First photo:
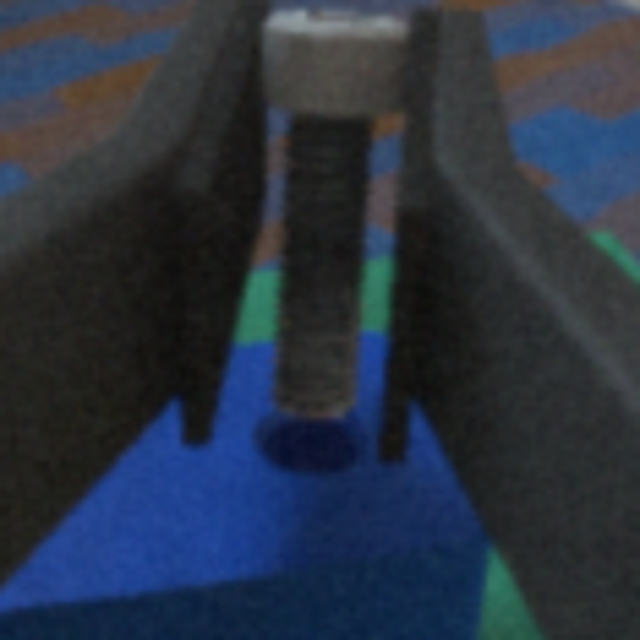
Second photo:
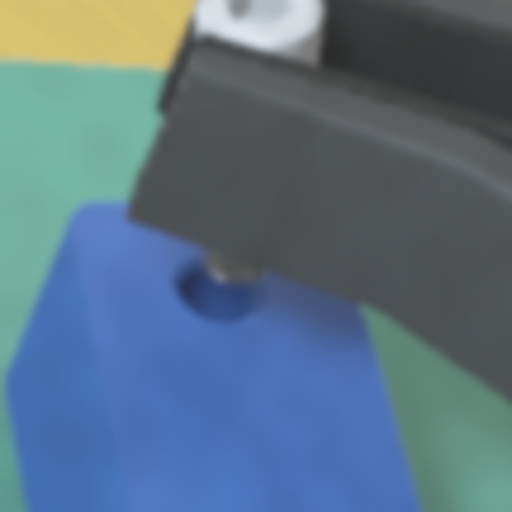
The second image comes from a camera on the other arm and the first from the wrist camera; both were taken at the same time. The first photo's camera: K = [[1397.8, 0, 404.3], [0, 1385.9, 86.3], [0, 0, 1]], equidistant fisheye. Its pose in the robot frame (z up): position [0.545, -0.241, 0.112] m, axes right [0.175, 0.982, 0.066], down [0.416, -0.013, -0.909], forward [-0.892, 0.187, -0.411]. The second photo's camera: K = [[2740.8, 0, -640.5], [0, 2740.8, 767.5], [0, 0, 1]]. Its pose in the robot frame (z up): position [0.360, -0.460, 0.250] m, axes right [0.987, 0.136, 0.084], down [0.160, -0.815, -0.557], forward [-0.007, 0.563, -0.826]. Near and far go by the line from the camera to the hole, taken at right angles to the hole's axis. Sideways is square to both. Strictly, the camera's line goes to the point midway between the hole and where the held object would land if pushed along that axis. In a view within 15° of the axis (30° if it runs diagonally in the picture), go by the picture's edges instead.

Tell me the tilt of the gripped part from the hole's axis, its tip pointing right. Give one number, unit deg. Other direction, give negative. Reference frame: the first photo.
-1
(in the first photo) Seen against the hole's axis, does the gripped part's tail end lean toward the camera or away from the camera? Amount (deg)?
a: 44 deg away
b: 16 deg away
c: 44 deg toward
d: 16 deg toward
b
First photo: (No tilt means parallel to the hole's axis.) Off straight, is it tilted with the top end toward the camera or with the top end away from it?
Top away
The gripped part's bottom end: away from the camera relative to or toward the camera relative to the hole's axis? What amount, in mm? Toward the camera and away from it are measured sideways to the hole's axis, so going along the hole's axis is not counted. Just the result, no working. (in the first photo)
toward, 0.7 mm
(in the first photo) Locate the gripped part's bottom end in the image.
(313, 402)
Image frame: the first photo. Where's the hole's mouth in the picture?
(310, 438)
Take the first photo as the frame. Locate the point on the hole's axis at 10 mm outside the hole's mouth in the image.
(314, 351)
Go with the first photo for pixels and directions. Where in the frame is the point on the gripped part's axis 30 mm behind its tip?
(333, 71)
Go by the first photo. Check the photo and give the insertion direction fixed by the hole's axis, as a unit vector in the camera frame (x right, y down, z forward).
[-0.07, 0.91, 0.41]
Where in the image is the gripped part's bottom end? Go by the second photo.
(239, 261)
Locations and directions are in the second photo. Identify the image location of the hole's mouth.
(219, 289)
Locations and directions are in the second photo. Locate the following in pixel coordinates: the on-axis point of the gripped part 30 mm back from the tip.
(256, 41)
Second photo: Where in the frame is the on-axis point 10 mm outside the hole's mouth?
(250, 226)
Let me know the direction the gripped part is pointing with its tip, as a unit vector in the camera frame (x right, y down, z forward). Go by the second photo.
[0.19, 0.63, 0.76]
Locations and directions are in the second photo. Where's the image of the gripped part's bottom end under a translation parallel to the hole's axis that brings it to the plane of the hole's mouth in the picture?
(225, 291)
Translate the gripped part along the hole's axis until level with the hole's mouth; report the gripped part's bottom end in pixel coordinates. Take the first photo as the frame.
(311, 443)
